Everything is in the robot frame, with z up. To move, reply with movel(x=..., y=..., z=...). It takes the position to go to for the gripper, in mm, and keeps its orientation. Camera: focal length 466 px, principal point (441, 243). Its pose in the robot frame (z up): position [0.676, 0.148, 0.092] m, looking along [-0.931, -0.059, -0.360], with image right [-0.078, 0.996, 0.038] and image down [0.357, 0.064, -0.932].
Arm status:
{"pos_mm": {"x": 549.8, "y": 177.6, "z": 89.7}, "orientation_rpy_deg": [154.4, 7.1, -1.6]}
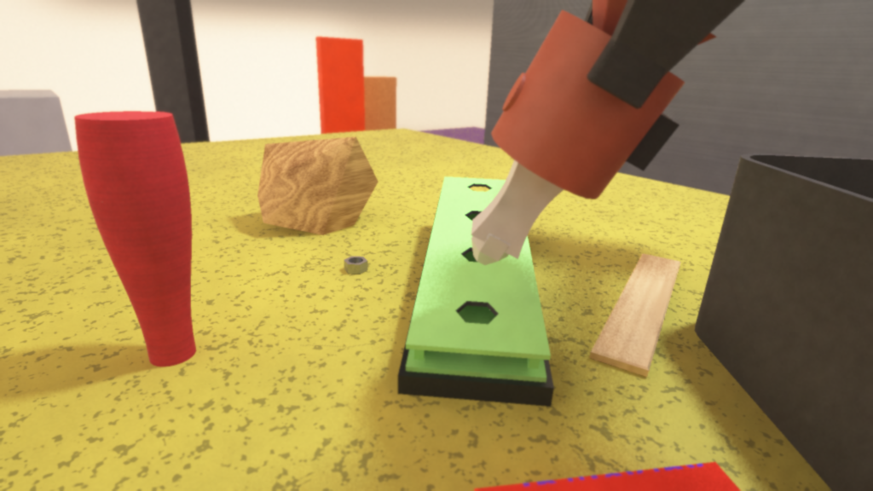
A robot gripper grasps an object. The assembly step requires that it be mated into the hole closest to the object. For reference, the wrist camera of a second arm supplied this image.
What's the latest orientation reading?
[154.4, 7.1, -1.6]

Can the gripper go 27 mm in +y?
movel(x=549.8, y=204.6, z=89.7)
